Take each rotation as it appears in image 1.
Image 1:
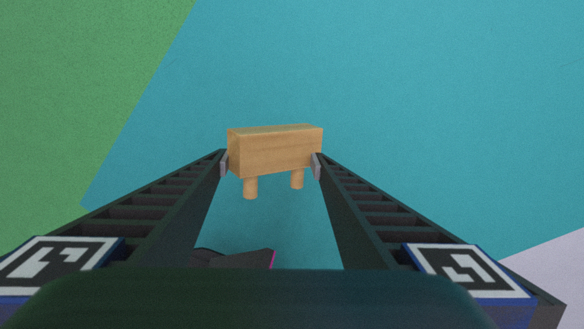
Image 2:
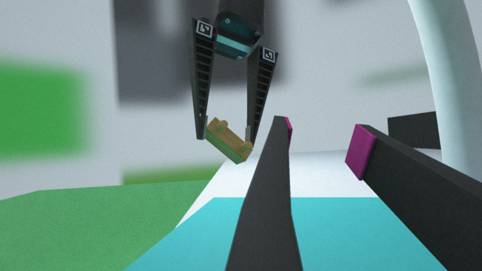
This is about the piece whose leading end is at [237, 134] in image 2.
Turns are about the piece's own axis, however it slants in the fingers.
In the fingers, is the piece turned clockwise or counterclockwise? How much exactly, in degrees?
31 deg counterclockwise
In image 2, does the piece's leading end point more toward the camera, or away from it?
Toward
